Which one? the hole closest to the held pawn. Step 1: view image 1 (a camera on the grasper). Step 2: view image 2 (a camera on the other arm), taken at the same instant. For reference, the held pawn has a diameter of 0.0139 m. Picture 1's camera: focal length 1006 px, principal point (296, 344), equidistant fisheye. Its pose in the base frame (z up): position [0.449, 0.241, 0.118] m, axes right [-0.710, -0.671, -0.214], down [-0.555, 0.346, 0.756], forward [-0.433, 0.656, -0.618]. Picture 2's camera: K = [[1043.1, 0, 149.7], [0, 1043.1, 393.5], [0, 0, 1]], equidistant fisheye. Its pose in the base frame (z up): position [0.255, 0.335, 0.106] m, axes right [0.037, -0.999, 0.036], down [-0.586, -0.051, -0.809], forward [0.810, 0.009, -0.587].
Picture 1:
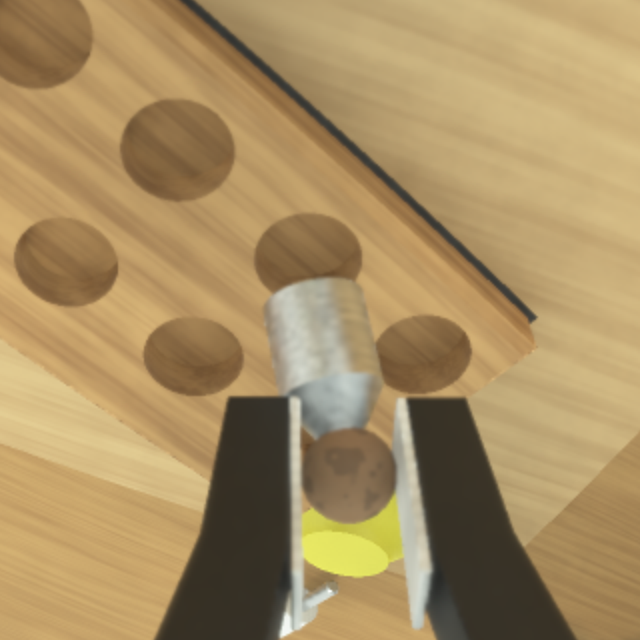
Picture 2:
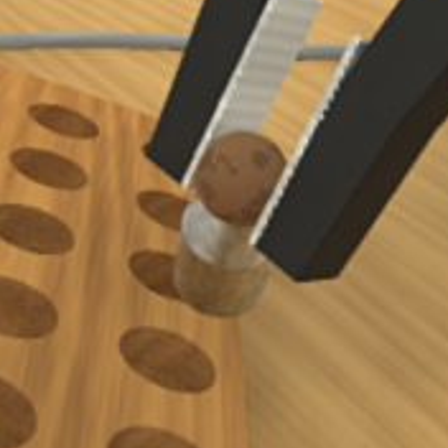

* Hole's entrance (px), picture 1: (308, 260)
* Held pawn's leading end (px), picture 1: (312, 298)
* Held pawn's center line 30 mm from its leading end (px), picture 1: (356, 511)
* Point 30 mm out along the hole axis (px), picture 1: (312, 388)
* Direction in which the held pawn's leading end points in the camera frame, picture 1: [-0.18, -0.91, 0.37]
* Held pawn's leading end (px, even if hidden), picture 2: (219, 279)
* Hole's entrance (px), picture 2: (168, 358)
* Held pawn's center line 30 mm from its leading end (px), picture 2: (247, 155)
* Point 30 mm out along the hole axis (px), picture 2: (244, 196)
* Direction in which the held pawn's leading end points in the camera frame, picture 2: [-0.06, 0.43, 0.90]
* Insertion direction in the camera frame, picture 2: [-0.35, 0.75, 0.56]
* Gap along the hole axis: 14.9 mm
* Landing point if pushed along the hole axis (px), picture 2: (183, 356)
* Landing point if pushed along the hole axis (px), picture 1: (310, 241)

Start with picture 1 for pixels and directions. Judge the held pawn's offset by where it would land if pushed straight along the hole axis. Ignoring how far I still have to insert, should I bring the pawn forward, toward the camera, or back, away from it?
I should bring it back.

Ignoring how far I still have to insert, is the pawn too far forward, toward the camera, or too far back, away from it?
It's too far forward.

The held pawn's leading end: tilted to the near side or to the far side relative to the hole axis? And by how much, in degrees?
Near side, 31°

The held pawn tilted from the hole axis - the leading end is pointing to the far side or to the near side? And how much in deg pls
Near side, 31°

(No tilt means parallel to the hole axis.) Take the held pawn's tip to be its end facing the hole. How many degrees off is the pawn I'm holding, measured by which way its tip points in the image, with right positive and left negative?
-9°

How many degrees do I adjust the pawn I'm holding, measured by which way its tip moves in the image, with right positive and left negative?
9°

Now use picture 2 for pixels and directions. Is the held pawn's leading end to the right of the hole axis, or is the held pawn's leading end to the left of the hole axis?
Right

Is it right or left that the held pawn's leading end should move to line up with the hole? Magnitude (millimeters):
Left, 2.0 mm
